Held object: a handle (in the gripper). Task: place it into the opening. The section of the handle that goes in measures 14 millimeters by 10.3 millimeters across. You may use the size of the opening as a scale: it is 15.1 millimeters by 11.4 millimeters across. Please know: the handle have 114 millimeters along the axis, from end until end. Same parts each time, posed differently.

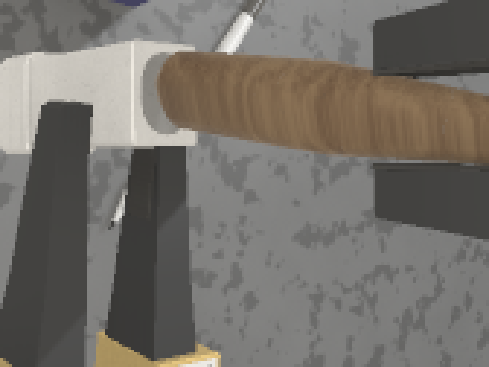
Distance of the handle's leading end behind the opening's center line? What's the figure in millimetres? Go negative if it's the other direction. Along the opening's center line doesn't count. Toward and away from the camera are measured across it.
-1
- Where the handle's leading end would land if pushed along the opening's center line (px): (159, 89)
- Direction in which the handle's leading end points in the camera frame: [-0.56, -0.15, 0.82]
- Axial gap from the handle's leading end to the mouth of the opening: 3 mm

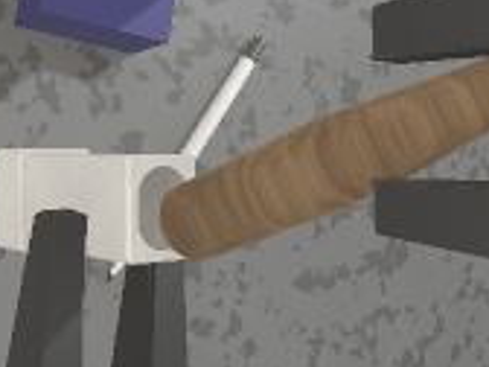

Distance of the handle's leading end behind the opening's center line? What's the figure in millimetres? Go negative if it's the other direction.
2
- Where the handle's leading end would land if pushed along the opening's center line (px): (169, 229)
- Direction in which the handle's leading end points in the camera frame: [-0.55, 0.31, 0.78]
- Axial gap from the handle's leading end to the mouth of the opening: 1 mm

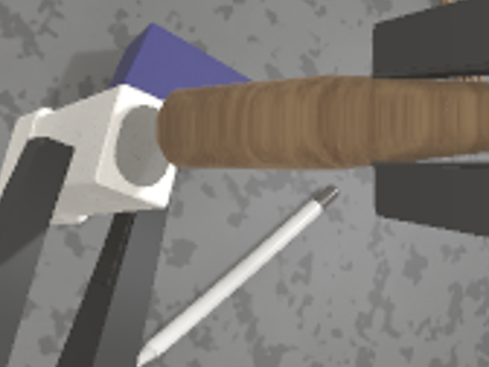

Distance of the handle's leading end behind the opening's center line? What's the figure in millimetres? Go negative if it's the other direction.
4
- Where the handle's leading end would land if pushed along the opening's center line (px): (159, 131)
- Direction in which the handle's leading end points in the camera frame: [-0.56, -0.01, 0.83]
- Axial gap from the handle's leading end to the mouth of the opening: 3 mm

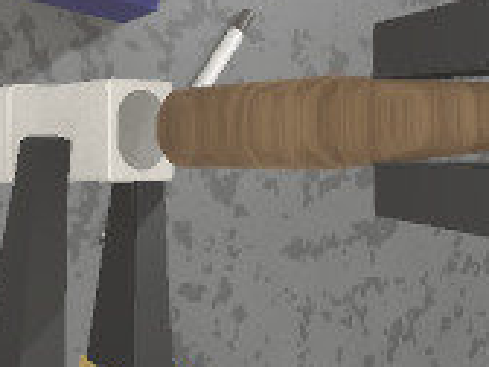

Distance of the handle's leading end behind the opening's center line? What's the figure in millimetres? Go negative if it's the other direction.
0
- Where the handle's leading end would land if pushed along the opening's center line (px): (142, 130)
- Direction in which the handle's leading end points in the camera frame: [-0.56, -0.01, 0.83]
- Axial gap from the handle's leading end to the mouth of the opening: 8 mm

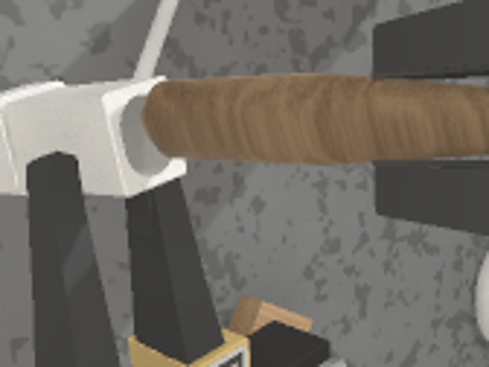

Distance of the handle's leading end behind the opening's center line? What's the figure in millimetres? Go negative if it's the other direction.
-1
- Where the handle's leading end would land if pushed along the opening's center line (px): (144, 120)
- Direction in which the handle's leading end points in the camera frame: [-0.62, -0.04, 0.79]
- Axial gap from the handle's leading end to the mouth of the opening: 3 mm

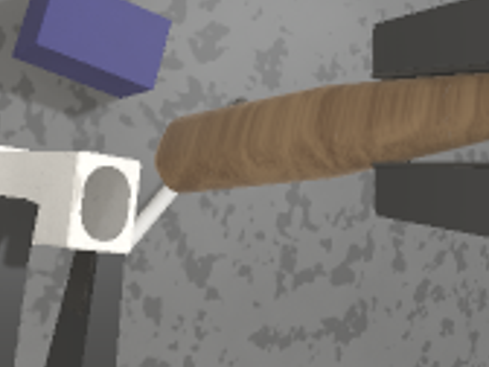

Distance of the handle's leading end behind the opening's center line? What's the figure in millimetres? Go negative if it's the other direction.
1
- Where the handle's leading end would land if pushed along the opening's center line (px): (110, 157)
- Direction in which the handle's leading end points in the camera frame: [-0.56, 0.09, 0.82]
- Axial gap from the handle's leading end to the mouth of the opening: 18 mm

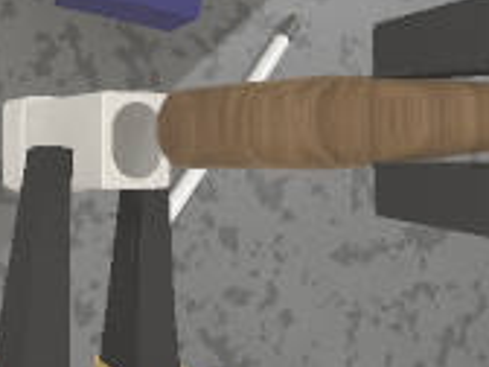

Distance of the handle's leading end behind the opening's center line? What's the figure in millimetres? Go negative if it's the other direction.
-2
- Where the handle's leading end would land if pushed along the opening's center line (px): (129, 131)
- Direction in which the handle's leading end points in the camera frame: [-0.56, -0.01, 0.83]
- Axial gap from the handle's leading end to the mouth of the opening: 14 mm

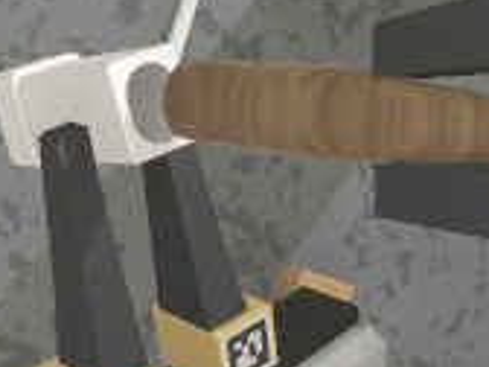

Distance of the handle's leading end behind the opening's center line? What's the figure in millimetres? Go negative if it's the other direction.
2
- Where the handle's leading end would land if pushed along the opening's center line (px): (165, 99)
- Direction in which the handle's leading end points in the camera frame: [-0.54, -0.12, 0.84]
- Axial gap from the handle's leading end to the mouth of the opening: 3 mm
